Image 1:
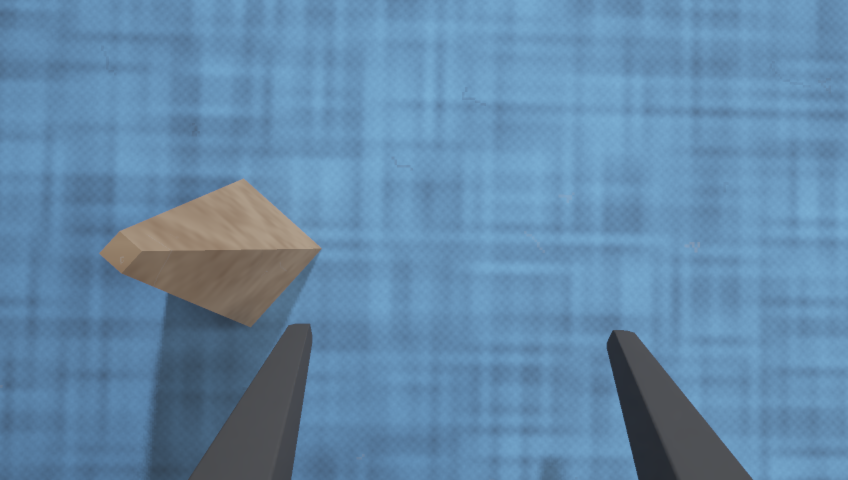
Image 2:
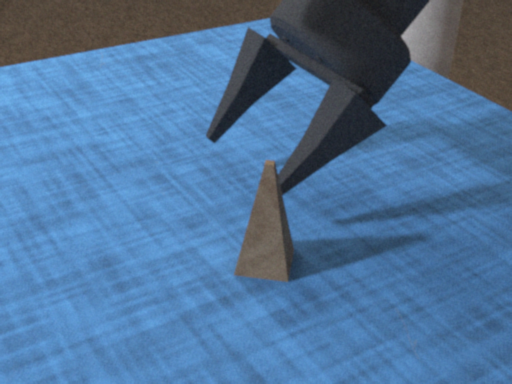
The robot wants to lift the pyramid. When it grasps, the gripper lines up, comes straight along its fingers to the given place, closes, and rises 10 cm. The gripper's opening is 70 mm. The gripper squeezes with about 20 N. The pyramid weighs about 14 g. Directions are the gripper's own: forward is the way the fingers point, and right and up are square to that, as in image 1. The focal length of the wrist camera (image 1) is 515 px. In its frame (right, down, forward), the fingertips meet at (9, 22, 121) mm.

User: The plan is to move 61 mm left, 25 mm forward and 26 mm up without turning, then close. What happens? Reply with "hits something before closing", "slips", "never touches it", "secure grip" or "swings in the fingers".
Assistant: secure grip

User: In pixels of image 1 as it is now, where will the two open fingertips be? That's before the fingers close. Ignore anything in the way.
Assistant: (50, 168) and (355, 177)

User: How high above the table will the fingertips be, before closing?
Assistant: 28 mm

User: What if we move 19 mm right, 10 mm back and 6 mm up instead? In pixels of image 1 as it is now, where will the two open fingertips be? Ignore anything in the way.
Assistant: (392, 356) and (718, 362)

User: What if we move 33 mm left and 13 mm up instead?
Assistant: (148, 289) and (476, 297)
